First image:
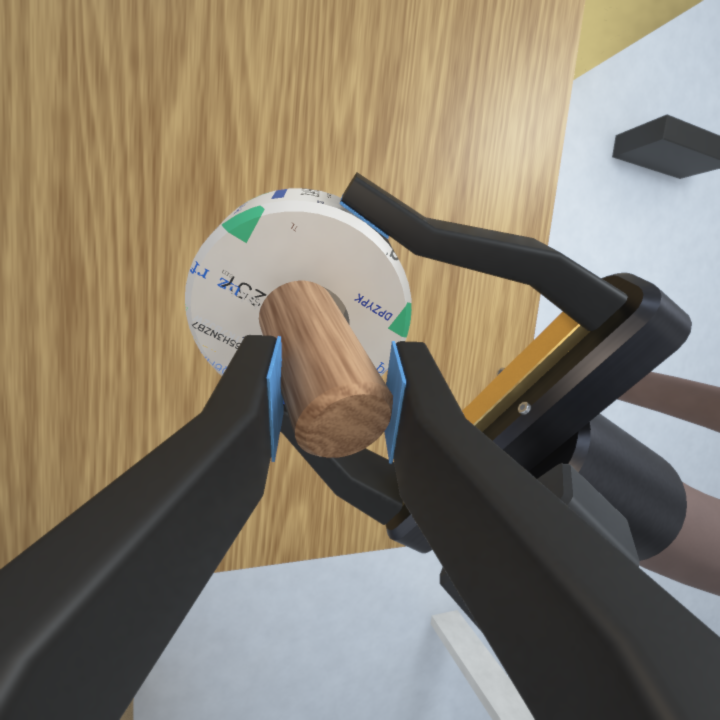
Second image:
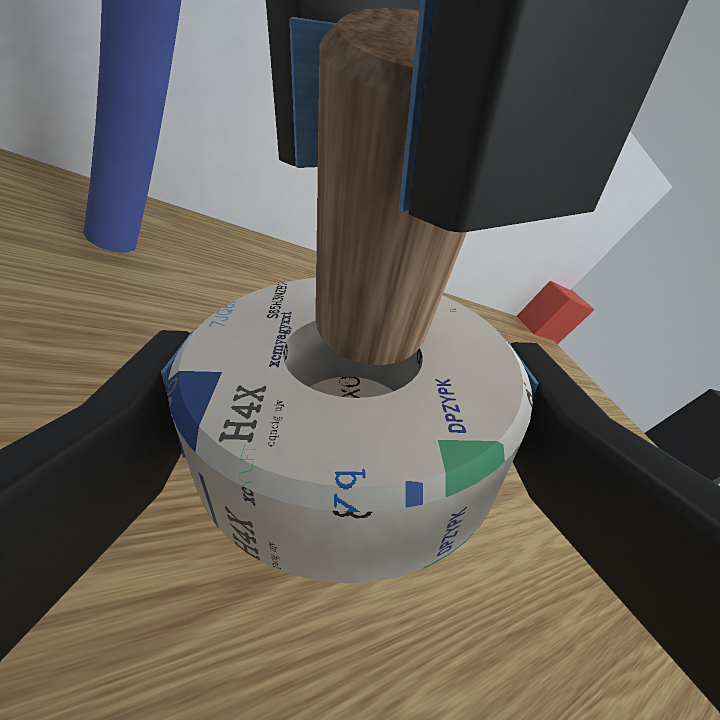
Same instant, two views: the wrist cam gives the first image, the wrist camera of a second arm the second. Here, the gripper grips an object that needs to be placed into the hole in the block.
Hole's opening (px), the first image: (305, 324)
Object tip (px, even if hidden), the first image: (296, 312)
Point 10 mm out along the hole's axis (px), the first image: (304, 339)
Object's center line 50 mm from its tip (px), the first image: (348, 425)
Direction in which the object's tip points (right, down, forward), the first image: [-0.36, -0.61, 0.71]
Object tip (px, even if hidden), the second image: (370, 324)
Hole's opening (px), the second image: (353, 350)
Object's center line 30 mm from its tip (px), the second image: (395, 201)
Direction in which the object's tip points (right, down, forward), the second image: [-0.10, 0.57, 0.81]
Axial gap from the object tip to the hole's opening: 3 mm
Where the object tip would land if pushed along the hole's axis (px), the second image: (369, 337)
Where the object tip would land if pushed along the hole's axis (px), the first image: (296, 308)

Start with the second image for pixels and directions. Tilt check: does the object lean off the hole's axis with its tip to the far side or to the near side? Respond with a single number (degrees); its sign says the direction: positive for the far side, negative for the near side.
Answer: 18

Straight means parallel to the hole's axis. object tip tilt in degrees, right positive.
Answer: -4

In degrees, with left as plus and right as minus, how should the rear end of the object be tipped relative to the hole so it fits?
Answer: +4°

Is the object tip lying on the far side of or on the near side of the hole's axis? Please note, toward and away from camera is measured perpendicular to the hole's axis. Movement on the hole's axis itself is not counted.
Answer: Far side
